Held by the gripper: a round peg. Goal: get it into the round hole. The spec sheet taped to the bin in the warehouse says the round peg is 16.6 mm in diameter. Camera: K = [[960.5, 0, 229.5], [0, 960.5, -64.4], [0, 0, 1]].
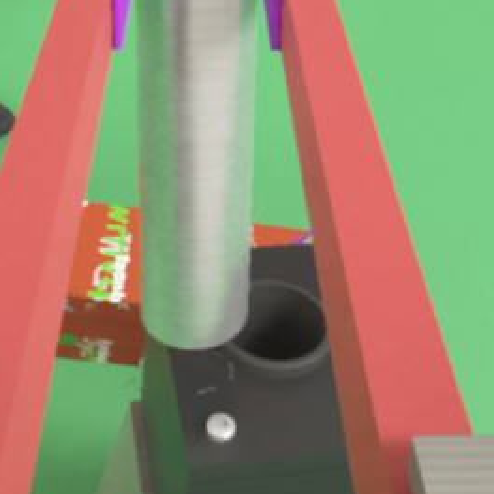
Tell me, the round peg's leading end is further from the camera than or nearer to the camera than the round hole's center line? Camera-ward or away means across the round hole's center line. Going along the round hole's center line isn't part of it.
nearer
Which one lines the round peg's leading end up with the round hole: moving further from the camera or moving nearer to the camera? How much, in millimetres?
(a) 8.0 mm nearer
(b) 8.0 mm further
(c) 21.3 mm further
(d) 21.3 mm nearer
b
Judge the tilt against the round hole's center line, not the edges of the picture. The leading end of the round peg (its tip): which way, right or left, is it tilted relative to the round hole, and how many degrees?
Right, 4°
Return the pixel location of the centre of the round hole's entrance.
(273, 320)
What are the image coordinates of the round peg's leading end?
(194, 309)
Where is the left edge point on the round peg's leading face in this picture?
(141, 305)
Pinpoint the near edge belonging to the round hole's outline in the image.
(271, 360)
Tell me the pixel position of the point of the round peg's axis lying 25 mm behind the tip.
(195, 171)
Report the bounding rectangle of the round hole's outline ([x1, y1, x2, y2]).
[219, 283, 326, 360]
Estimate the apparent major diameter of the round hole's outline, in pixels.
108
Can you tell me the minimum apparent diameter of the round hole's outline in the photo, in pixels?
75
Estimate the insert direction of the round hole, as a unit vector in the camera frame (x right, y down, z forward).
[-0.08, 0.94, 0.34]
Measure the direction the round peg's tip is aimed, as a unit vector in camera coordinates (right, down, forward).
[-0.02, 0.94, 0.35]
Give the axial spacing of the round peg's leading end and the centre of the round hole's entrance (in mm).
7.2
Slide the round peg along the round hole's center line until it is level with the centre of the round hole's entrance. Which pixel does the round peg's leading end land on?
(190, 346)
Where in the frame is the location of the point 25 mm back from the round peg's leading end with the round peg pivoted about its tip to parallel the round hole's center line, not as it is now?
(206, 170)
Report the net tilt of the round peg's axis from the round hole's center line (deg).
4
